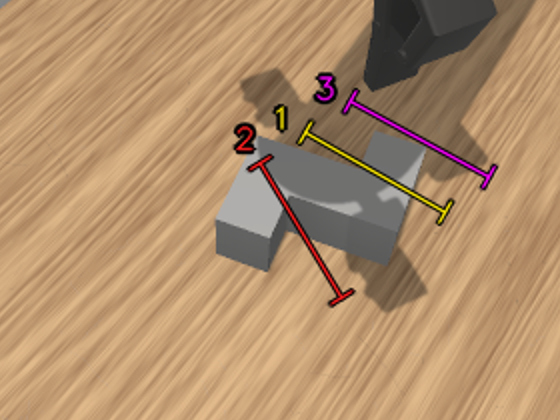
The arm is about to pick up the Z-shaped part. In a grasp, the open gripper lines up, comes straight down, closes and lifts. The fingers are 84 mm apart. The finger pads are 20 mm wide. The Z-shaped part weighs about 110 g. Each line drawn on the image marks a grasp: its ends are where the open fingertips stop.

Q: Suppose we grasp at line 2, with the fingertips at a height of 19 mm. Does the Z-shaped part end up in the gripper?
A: No
